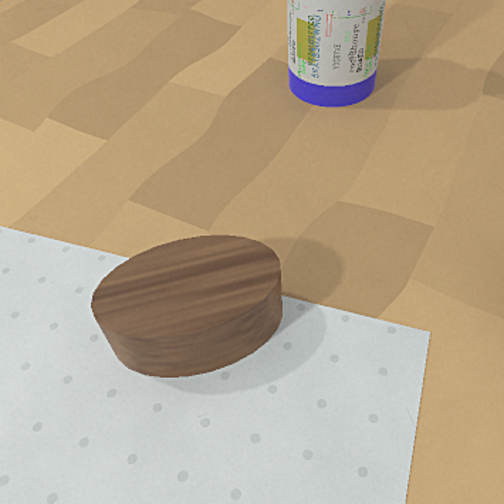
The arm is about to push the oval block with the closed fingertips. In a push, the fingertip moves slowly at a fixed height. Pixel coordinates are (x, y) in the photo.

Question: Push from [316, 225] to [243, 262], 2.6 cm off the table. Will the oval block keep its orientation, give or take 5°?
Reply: Yes

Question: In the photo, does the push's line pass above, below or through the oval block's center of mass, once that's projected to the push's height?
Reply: Through it

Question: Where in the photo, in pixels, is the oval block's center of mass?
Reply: [194, 305]
